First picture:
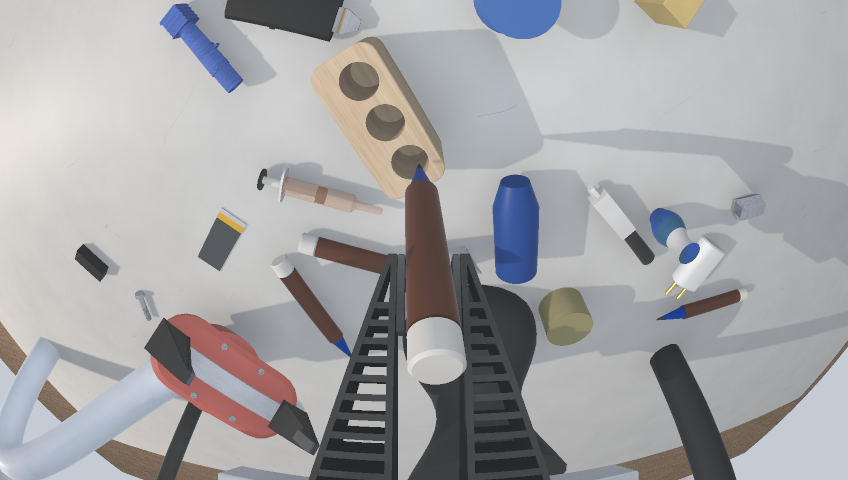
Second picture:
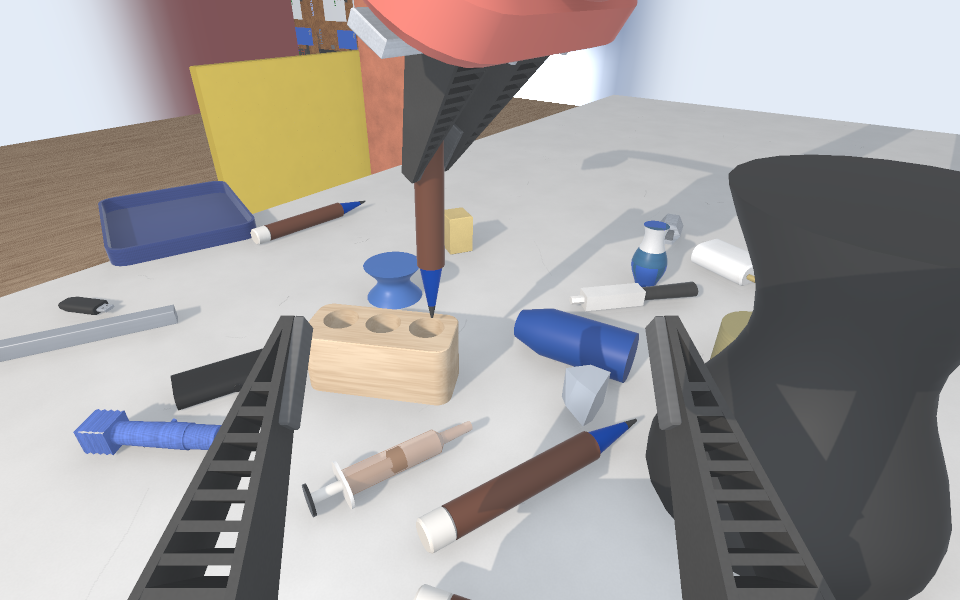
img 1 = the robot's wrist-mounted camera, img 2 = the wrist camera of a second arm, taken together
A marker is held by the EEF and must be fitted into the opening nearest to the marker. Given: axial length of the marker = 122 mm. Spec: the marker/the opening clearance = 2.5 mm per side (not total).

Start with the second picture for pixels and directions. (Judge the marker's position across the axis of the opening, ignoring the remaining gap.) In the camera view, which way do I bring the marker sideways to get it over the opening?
To the left
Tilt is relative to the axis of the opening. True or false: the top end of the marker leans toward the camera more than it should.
False
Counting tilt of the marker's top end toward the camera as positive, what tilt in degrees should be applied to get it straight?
1.8°
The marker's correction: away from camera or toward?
Toward the camera.
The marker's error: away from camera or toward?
Away from the camera.
